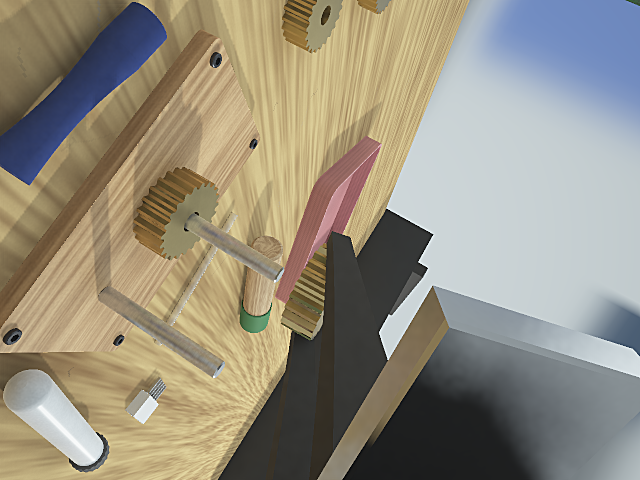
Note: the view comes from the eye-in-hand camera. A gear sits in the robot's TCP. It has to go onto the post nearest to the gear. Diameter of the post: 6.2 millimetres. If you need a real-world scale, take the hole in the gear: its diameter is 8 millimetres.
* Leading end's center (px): [304, 283]
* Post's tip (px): [280, 275]
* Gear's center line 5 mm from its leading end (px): [316, 290]
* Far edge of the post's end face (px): [281, 276]
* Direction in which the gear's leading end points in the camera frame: [-0.87, -0.46, 0.17]
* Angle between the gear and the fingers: 68 degrees
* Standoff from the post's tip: 7.9 mm
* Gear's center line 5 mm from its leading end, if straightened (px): [316, 290]
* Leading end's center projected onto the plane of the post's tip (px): [284, 271]
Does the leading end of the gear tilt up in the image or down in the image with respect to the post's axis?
Down
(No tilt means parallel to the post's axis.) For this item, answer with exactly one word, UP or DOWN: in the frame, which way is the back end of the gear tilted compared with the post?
UP
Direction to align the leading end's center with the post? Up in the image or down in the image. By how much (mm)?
2.0 mm down
